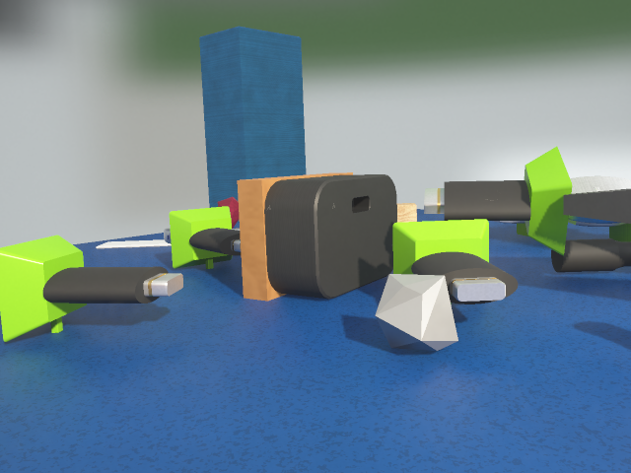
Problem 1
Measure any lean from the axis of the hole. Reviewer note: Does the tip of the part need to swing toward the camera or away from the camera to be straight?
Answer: The tip needs to swing 20.8° away from the camera.
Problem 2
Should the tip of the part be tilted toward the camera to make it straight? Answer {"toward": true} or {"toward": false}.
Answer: {"toward": false}
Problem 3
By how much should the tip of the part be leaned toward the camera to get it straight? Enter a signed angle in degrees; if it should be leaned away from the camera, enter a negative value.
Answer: -20.8°
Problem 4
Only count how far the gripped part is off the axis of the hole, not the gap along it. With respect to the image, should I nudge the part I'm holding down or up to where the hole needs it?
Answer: down
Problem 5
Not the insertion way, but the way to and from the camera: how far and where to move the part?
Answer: 5.3 mm closer to the camera
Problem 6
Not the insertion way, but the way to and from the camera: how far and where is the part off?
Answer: 5.3 mm too far from the camera
